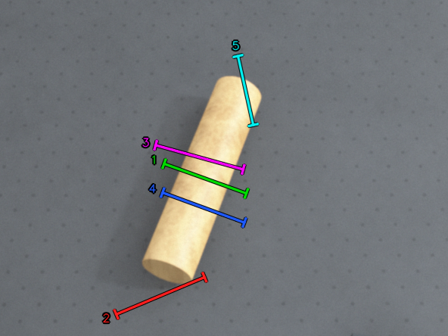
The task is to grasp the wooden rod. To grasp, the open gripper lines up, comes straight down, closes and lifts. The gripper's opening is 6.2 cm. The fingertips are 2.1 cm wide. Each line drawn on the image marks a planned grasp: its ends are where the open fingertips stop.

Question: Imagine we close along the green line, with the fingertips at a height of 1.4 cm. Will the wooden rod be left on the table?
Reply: No
